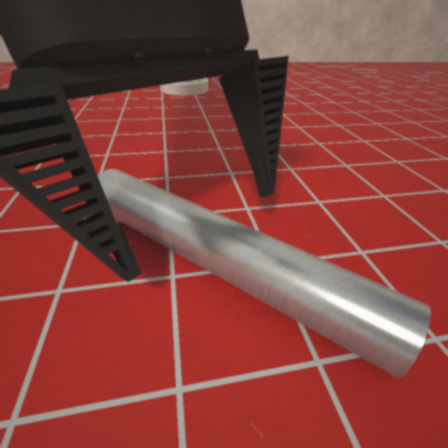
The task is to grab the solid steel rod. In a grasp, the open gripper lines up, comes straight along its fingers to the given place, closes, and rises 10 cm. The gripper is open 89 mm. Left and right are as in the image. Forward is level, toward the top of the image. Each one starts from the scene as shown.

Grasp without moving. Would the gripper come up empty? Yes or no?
Yes

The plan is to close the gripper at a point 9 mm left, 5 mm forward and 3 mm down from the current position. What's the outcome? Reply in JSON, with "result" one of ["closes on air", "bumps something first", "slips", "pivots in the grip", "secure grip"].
{"result": "slips"}
